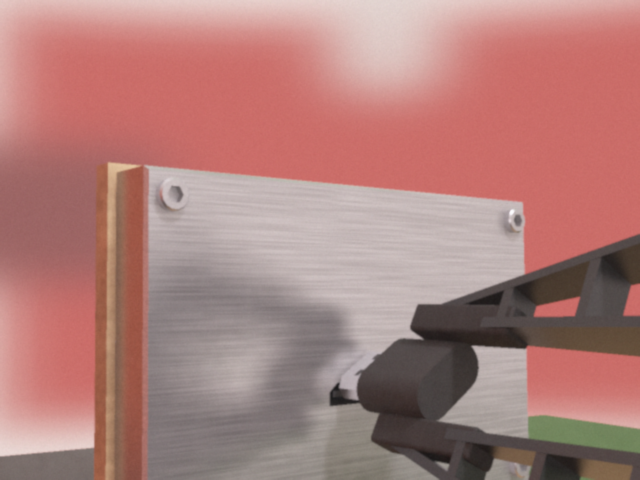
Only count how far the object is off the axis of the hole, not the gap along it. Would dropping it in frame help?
Yes

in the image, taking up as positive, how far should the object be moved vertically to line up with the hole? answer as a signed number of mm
-4.8 mm

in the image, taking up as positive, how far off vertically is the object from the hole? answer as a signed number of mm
+4.8 mm

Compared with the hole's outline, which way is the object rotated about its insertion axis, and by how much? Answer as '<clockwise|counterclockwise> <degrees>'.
counterclockwise 32
